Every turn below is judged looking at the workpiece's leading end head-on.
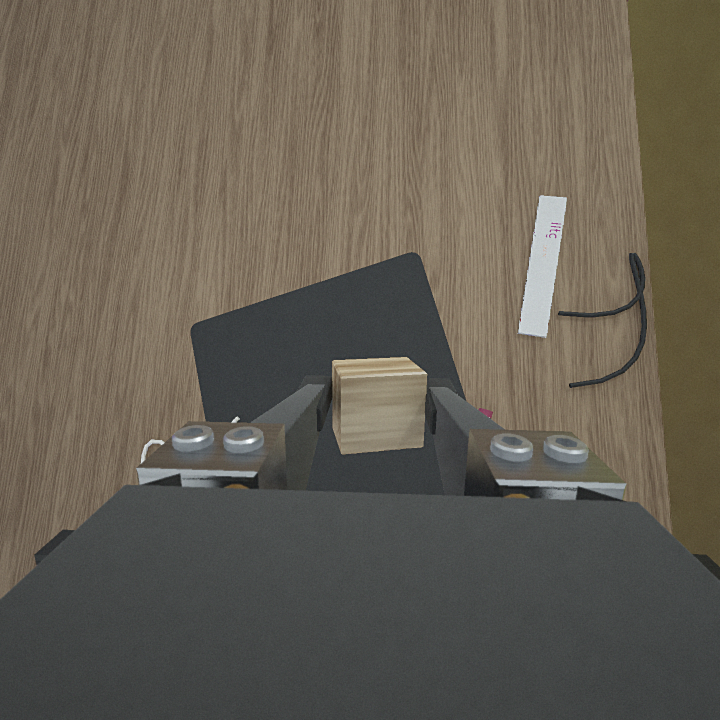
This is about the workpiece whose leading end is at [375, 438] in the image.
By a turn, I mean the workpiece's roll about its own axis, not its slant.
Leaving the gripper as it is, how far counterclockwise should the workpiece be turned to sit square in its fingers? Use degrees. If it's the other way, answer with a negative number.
14
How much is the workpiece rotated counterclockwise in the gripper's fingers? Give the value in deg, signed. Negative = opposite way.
-14
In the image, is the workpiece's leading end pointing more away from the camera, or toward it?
away
